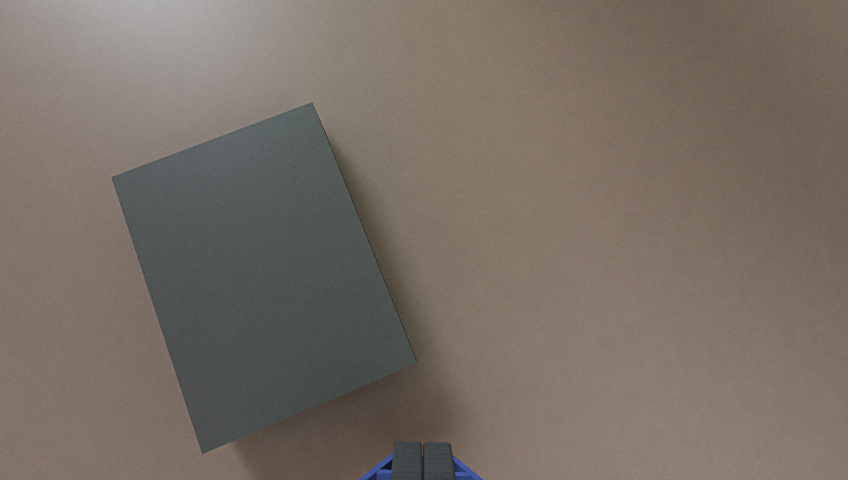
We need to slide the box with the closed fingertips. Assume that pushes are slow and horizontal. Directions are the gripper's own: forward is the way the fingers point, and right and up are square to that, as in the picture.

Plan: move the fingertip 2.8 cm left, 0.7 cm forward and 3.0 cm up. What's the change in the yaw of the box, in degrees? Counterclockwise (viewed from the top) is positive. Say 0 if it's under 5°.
0

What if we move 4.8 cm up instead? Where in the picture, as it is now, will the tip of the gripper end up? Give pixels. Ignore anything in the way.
(429, 282)
